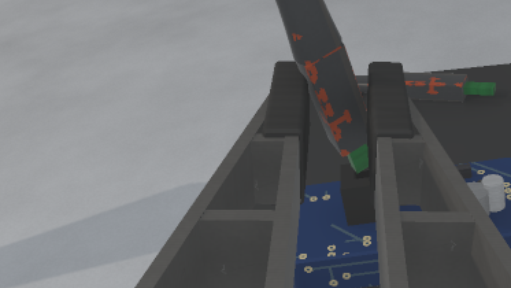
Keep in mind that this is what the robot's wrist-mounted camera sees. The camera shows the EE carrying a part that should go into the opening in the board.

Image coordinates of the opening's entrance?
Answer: [364, 173]

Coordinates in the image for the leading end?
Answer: [362, 165]

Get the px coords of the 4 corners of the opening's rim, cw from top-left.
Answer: [355, 171], [374, 168], [375, 175], [355, 178]

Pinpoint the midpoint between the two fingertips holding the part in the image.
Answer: [338, 95]

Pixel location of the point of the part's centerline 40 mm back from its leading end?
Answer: [313, 37]

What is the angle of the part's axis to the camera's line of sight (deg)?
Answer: 38 degrees

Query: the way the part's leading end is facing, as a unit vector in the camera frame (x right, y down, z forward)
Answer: [0.25, 0.64, 0.73]

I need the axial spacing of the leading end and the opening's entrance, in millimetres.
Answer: 11 mm

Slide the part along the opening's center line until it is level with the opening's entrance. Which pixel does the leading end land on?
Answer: [369, 204]

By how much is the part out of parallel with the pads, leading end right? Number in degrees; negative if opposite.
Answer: 15

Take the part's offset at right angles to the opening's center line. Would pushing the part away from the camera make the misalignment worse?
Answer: No

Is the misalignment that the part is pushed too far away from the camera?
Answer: No

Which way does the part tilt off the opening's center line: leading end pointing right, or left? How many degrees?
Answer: right, 6 degrees

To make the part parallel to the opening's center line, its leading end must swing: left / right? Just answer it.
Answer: left

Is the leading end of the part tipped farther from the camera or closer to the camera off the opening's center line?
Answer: farther

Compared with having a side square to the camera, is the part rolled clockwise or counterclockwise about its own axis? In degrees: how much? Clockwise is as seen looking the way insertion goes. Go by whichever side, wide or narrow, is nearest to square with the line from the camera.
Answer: Hard to tell from this view: somewhere between 6 degrees clockwise and 27 degrees counterclockwise. A closer look or another angle would help.

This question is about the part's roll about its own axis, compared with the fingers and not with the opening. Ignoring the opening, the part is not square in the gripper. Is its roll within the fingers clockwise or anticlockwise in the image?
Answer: Anticlockwise

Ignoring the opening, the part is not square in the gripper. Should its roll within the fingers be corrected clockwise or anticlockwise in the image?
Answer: Clockwise

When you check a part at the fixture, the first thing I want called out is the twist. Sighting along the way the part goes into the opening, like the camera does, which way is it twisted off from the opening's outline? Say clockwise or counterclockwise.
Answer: counterclockwise

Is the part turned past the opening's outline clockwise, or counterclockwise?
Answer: counterclockwise
